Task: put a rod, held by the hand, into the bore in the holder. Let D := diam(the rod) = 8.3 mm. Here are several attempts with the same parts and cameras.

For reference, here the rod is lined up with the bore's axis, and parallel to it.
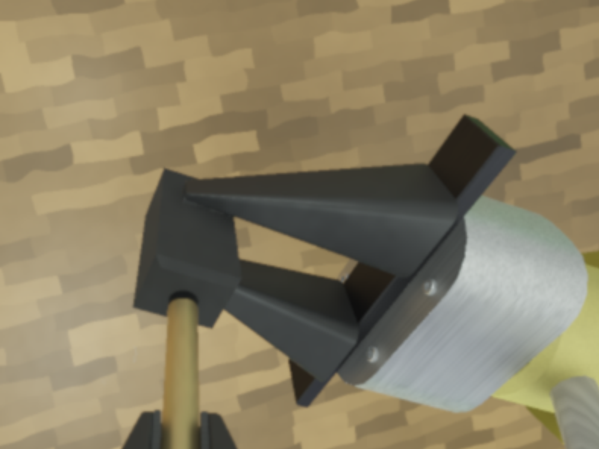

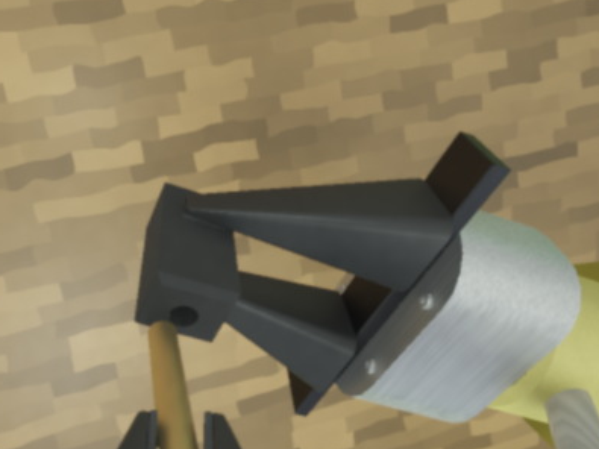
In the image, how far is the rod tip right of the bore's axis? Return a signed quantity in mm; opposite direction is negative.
-5.9
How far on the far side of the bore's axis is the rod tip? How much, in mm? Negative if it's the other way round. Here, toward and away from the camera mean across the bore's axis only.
2.8
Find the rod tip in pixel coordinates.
[162, 333]
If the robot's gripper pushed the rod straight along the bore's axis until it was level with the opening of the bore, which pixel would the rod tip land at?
[163, 322]

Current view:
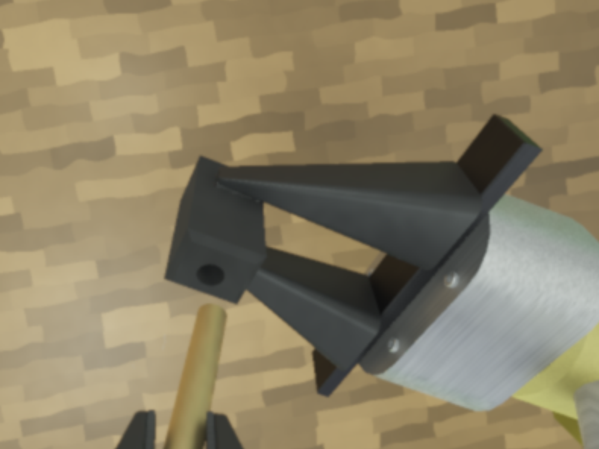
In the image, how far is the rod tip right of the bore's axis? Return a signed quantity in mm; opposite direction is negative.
1.4
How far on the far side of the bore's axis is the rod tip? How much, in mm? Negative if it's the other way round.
0.3
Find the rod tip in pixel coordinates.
[212, 314]
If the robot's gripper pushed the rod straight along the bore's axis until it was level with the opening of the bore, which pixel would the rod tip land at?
[215, 276]

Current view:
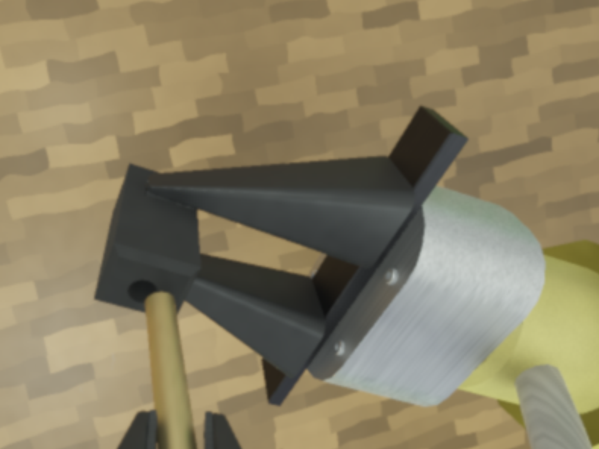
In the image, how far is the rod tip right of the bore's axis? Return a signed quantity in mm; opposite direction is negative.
4.9
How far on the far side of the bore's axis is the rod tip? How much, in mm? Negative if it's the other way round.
-0.4
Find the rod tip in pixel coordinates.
[159, 302]
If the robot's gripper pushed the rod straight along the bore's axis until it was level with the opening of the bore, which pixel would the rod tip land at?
[160, 291]

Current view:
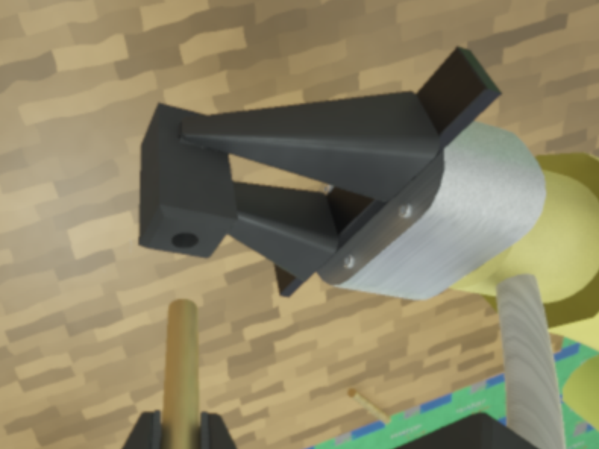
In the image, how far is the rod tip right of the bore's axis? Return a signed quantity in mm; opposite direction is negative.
-1.5
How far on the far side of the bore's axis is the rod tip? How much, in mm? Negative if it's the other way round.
-1.0
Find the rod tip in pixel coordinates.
[182, 309]
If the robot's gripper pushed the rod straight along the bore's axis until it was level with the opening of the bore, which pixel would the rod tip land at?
[179, 239]

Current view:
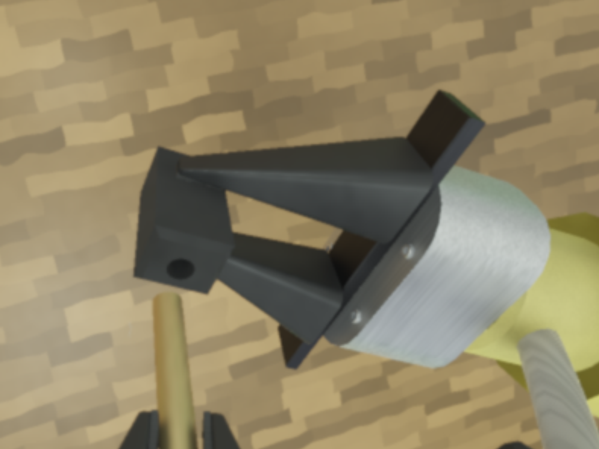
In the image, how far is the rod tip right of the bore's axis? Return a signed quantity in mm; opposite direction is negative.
-4.0
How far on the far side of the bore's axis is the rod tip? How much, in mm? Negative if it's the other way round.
-2.3
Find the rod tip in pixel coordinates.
[167, 301]
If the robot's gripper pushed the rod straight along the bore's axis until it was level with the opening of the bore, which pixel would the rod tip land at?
[167, 264]

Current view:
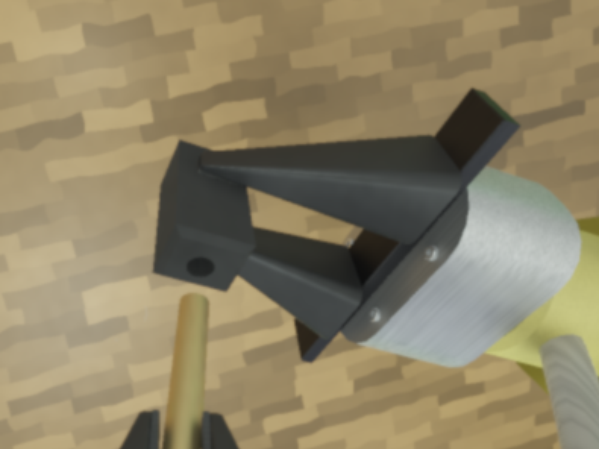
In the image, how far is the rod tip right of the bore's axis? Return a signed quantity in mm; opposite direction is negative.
-1.8
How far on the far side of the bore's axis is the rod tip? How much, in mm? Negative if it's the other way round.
-2.2
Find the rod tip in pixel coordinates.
[194, 302]
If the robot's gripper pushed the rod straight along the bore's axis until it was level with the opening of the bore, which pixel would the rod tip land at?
[194, 262]

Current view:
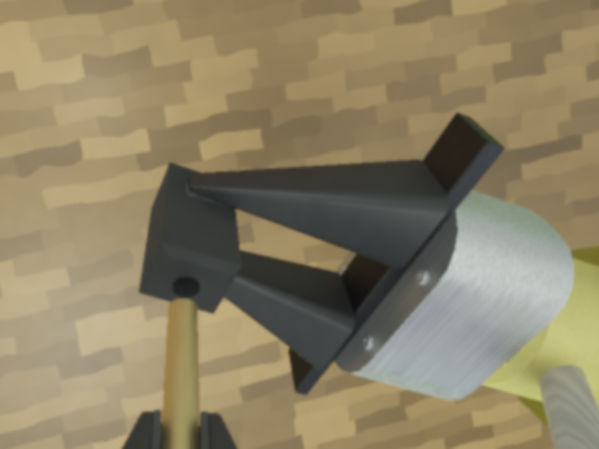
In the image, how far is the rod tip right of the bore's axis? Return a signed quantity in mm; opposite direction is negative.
-0.6
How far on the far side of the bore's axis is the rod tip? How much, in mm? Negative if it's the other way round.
-2.4
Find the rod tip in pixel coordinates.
[182, 309]
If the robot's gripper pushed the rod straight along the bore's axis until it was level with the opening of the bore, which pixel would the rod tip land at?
[184, 281]
